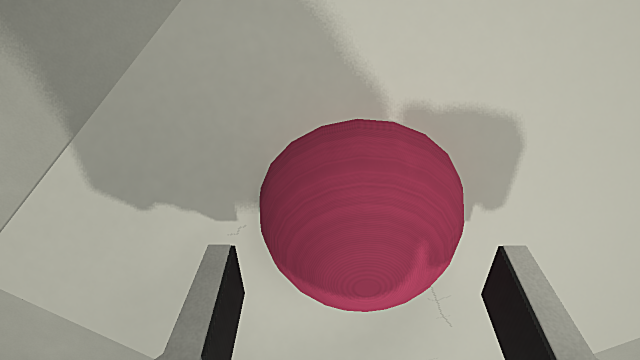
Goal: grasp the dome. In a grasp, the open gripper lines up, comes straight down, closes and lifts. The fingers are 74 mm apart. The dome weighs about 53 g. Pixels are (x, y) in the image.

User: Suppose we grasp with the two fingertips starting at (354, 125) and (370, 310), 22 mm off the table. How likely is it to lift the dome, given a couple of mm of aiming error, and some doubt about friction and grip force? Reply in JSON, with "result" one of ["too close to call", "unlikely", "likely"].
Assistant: {"result": "unlikely"}
